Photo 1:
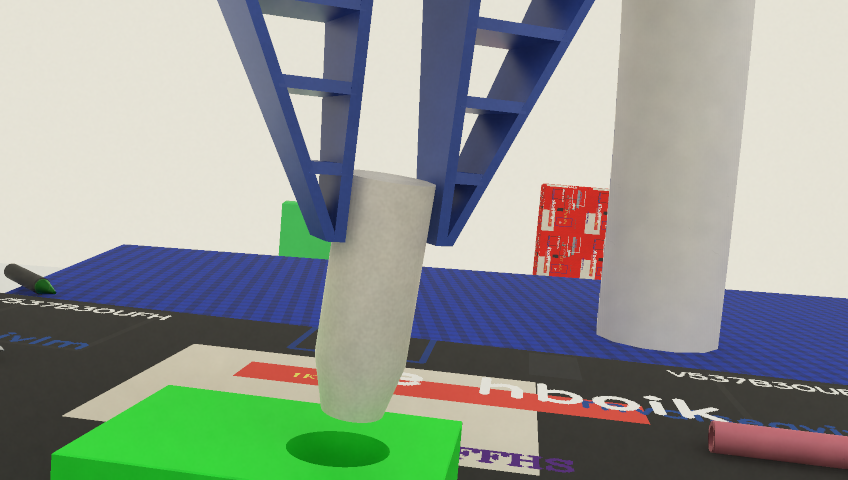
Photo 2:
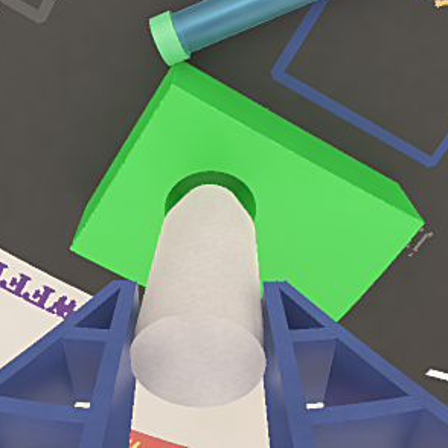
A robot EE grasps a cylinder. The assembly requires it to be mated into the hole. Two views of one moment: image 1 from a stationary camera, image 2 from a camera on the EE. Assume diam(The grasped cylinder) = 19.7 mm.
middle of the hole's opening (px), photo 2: (210, 211)
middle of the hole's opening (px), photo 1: (338, 448)
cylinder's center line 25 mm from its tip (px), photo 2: (205, 269)
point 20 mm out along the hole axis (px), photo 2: (211, 257)
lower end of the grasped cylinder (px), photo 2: (210, 211)
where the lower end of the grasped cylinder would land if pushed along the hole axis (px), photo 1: (348, 458)
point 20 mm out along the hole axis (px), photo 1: (344, 361)
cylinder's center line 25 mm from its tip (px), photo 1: (369, 299)
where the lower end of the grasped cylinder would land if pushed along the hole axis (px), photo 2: (209, 188)
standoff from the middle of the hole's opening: 10.8 mm

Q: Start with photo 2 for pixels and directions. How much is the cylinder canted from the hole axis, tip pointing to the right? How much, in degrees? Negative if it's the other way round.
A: 3
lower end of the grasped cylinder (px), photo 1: (352, 410)

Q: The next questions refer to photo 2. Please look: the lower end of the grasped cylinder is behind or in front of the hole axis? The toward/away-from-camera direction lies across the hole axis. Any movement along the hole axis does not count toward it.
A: in front
